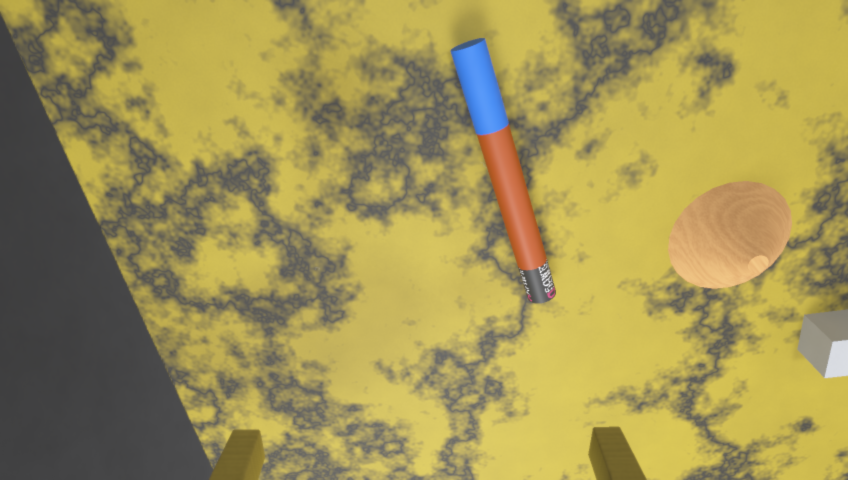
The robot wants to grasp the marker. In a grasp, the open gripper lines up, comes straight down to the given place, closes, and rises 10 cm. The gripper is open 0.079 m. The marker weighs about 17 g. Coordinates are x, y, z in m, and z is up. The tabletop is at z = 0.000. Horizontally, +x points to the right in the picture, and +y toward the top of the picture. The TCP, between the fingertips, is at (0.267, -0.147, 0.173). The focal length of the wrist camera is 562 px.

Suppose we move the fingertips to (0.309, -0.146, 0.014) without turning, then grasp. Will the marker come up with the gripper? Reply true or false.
false
